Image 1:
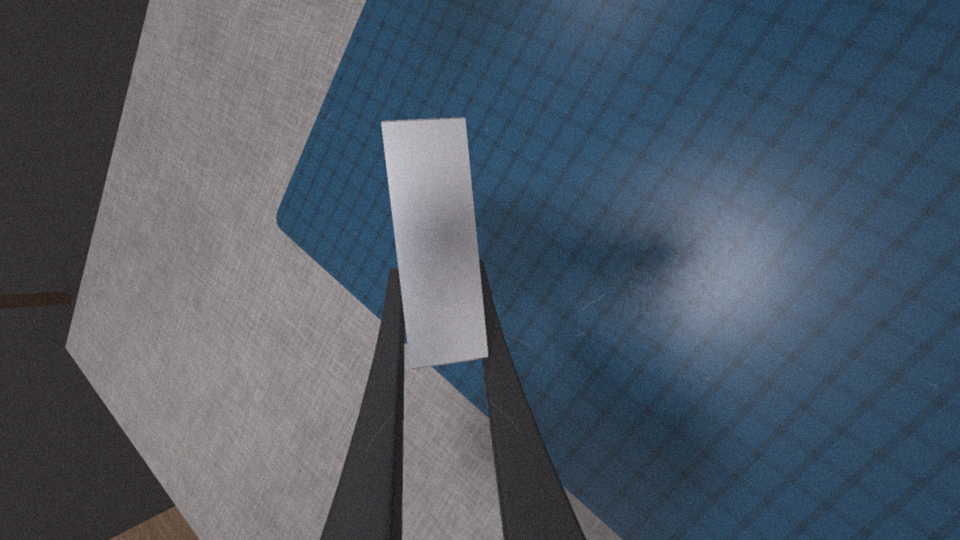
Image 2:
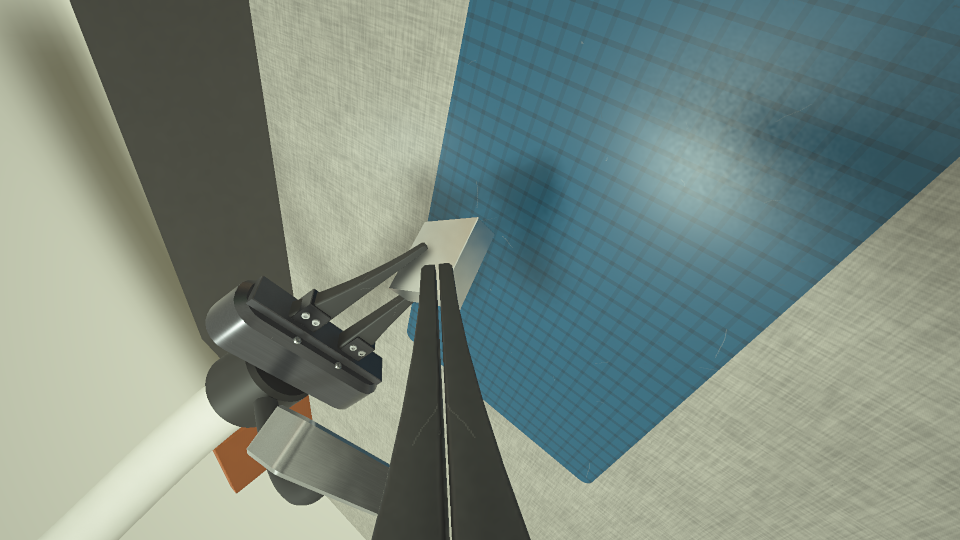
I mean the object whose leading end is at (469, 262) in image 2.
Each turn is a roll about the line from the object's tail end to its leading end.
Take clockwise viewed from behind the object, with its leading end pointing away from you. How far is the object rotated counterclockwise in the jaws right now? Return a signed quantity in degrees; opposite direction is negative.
-7

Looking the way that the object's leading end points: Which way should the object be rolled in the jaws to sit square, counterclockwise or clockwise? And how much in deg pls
7° counterclockwise

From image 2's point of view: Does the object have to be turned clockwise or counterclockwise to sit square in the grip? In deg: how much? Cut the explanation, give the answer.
7° clockwise
